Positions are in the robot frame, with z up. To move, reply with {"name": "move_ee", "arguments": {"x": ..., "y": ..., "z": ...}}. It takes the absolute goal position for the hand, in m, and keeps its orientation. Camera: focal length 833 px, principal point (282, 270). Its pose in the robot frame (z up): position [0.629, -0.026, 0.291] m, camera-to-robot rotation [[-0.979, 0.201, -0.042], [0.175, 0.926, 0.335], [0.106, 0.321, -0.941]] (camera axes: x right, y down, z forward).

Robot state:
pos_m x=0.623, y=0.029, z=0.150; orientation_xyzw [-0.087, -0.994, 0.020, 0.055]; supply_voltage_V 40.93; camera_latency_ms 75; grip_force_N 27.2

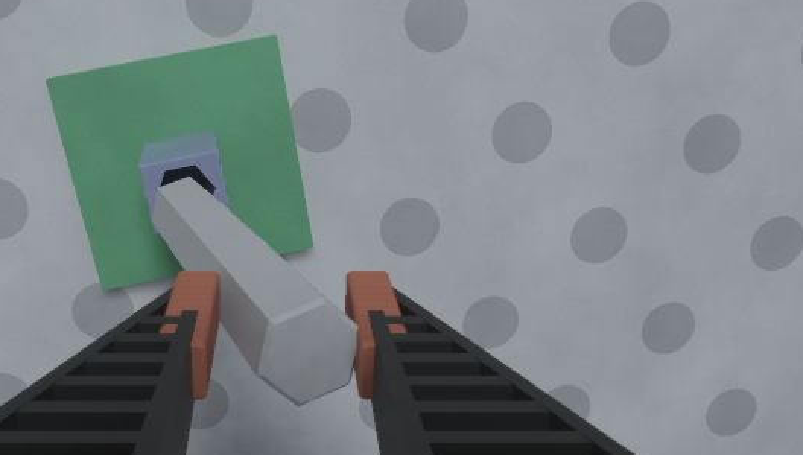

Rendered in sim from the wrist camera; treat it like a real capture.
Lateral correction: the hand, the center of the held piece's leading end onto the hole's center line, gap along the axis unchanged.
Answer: {"name": "move_ee", "arguments": {"x": 0.623, "y": 0.032, "z": 0.150}}
